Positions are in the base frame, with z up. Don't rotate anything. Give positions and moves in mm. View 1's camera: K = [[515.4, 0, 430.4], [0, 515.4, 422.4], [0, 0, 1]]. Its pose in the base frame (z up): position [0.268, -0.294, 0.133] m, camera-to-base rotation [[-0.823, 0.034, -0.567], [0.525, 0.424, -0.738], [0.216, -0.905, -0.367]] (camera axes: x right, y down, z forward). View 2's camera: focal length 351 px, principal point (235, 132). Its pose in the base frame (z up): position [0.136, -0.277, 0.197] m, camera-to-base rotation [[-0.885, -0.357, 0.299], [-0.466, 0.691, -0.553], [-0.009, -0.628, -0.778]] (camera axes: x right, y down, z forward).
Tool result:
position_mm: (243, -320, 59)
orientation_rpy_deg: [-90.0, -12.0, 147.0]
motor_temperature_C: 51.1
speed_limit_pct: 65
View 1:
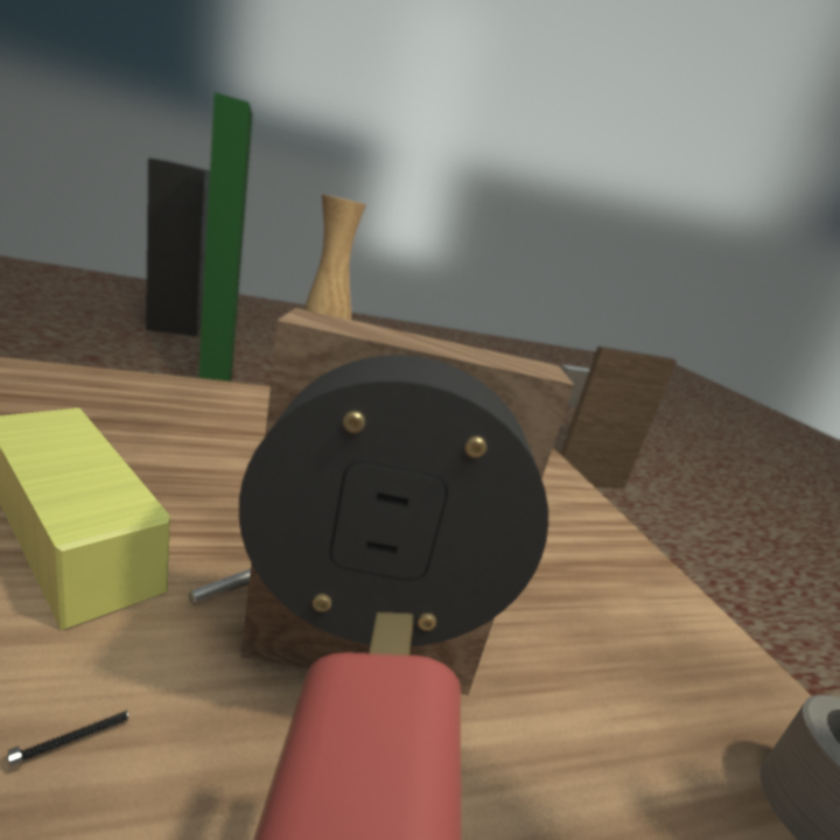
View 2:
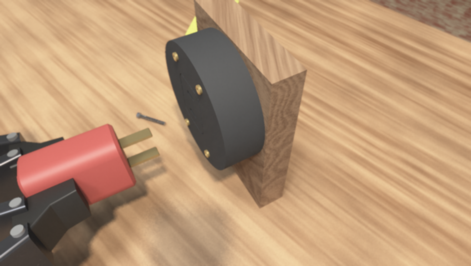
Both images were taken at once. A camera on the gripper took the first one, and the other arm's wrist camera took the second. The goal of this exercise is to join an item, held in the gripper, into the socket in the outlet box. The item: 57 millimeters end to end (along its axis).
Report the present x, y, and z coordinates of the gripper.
(243, -320, 59)

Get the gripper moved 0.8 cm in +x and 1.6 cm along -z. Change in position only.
(8, 0, -16)
